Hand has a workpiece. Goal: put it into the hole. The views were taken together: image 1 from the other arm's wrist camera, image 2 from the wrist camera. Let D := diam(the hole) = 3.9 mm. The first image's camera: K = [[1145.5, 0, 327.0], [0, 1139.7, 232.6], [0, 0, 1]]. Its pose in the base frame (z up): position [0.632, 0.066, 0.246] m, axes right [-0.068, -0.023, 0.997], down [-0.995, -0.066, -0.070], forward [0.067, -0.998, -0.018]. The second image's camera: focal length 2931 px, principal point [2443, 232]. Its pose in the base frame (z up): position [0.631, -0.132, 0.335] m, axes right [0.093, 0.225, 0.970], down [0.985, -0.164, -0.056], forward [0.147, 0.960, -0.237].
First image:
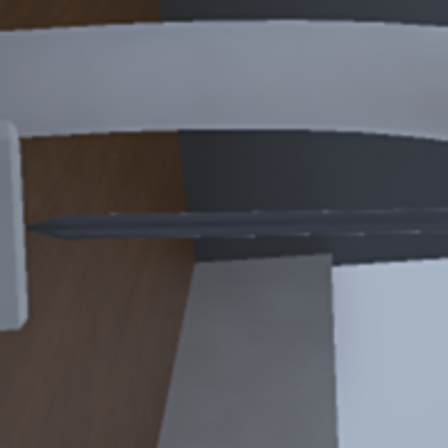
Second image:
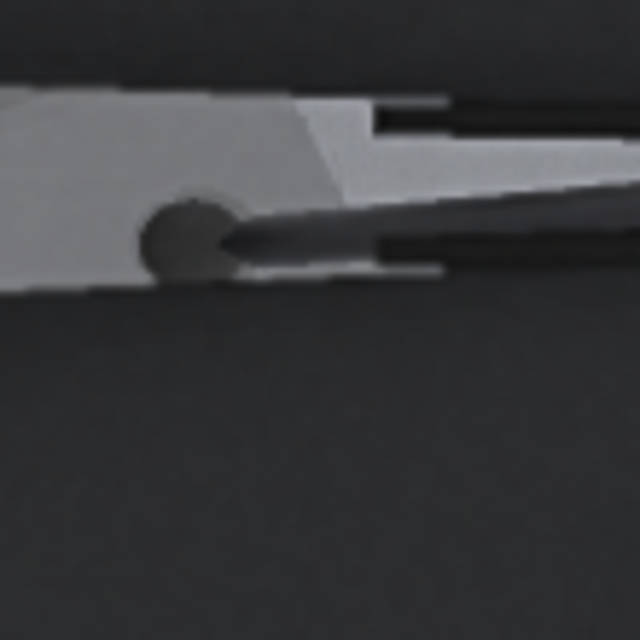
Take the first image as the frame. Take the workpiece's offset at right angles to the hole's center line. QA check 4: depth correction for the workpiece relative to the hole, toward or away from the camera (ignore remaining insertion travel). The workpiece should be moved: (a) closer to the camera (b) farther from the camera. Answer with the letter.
b
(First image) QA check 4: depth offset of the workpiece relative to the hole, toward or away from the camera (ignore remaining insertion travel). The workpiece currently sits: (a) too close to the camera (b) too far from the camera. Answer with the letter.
a
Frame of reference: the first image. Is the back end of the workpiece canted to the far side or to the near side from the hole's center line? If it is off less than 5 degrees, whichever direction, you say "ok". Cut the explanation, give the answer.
ok
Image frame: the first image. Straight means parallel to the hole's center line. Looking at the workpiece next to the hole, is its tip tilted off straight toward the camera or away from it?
Its tip is tilted off away from the camera.
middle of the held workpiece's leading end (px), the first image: [24, 228]
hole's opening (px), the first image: [23, 230]
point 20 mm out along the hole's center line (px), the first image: [241, 220]
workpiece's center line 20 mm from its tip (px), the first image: [246, 224]
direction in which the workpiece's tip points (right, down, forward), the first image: [-0.97, 0.02, -0.22]
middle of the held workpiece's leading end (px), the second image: [221, 245]
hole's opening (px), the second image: [198, 245]
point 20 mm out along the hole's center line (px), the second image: [453, 243]
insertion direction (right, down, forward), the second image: [-0.87, 0.01, 0.50]
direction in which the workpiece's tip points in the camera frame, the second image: [-0.88, 0.04, 0.47]
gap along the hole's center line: 0.2 mm
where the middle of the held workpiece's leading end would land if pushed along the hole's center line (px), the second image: [219, 245]
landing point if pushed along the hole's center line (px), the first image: [23, 228]
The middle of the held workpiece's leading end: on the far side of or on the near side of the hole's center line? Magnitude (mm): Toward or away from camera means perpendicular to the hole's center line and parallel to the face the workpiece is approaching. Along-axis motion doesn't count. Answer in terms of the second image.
0.7 mm to the far side
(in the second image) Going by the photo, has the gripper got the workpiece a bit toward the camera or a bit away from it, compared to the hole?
A bit away from the camera, 0.7 mm.
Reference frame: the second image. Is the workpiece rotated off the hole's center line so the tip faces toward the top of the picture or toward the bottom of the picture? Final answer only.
down
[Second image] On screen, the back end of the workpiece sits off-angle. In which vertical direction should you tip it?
Down
